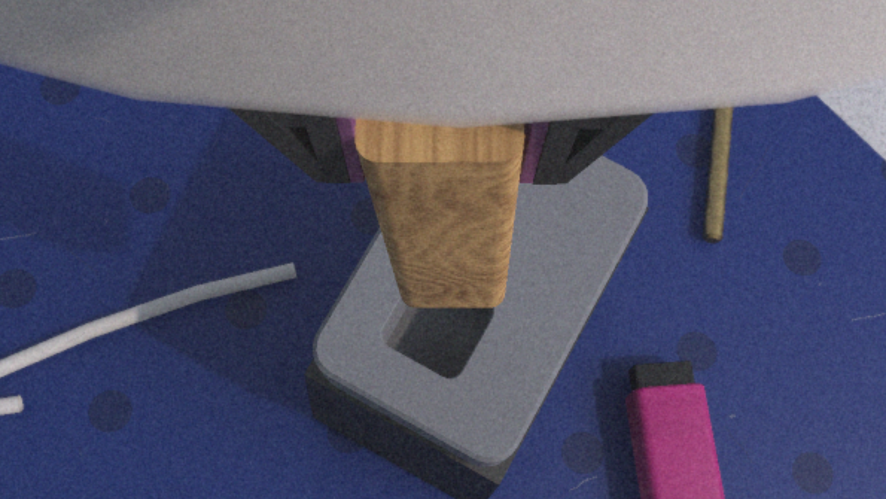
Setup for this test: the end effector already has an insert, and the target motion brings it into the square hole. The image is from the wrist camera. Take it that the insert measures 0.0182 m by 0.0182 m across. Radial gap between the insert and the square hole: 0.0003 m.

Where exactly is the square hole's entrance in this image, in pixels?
[437, 322]
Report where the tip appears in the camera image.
[452, 257]
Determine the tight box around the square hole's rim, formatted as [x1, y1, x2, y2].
[376, 263, 498, 383]
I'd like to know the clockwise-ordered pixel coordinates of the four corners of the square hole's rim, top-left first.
[420, 263], [498, 305], [454, 383], [376, 339]
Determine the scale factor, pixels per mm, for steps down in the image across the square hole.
4.7
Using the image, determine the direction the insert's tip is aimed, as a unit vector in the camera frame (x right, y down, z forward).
[0.04, 0.23, 0.97]
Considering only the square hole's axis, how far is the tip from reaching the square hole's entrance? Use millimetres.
Can't tell exactly from nearly end-on: about 31 to 53 mm. A side view would settle it.
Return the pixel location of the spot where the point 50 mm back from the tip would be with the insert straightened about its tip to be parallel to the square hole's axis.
[459, 156]
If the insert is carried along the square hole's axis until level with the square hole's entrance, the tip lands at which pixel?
[449, 301]
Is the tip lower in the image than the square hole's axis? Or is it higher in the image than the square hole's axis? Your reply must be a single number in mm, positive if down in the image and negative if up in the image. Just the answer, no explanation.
-5
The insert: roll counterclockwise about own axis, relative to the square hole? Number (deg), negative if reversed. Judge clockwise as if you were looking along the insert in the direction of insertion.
29
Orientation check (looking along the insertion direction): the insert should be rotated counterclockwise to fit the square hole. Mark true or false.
False
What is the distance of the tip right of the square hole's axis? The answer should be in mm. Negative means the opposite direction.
3
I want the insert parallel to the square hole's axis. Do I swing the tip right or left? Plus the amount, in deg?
left, 2 degrees
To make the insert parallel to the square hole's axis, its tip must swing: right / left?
left
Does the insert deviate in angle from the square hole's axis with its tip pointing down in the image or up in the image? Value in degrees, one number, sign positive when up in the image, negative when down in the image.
-1
